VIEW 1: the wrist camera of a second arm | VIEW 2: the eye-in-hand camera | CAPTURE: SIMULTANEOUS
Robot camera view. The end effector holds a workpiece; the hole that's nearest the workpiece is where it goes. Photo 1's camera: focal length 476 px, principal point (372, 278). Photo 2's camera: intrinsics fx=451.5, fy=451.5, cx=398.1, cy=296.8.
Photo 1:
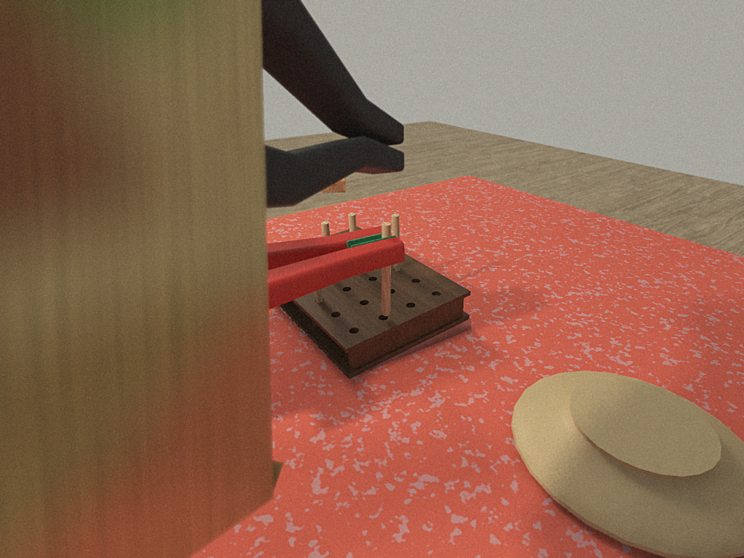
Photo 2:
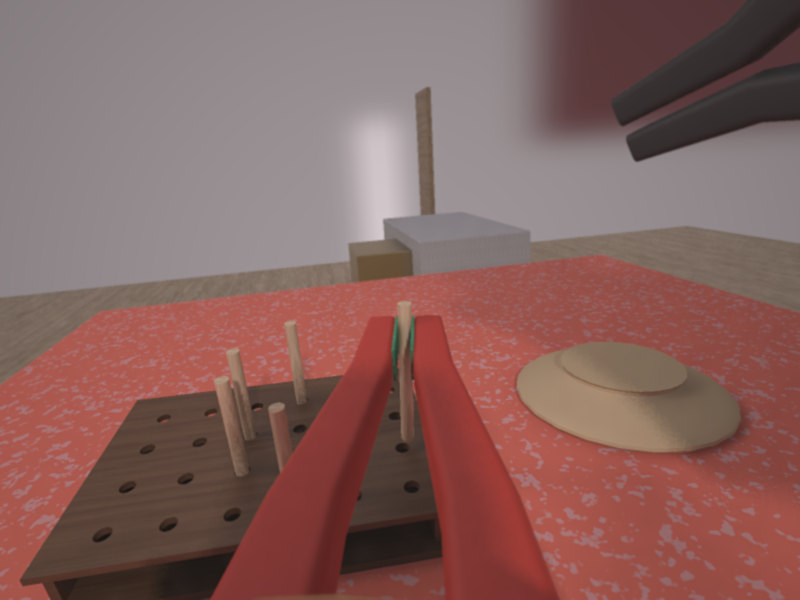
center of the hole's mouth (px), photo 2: (402, 447)
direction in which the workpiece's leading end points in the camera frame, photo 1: [0.01, 0.86, 0.51]
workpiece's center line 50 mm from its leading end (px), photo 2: (404, 319)

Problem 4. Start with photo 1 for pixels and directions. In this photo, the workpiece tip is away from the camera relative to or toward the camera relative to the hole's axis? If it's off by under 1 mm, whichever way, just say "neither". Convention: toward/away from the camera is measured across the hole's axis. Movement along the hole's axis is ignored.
toward
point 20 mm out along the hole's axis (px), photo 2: (400, 403)
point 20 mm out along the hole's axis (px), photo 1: (381, 287)

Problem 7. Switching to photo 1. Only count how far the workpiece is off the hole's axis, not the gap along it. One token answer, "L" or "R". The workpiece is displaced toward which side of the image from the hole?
R

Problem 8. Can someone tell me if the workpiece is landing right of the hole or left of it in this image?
It's landing right of it.
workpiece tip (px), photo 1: (386, 315)
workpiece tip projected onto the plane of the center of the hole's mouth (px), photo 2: (407, 446)
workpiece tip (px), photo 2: (407, 440)
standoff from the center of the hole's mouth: 2.4 mm
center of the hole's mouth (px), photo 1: (383, 317)
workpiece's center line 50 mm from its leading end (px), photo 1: (386, 234)

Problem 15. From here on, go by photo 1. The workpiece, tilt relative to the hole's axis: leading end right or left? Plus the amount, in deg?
left, 3°

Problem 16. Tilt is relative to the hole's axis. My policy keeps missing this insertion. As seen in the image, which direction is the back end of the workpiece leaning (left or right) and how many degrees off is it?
Right, 3 degrees
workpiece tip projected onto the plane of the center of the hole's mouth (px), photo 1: (386, 318)
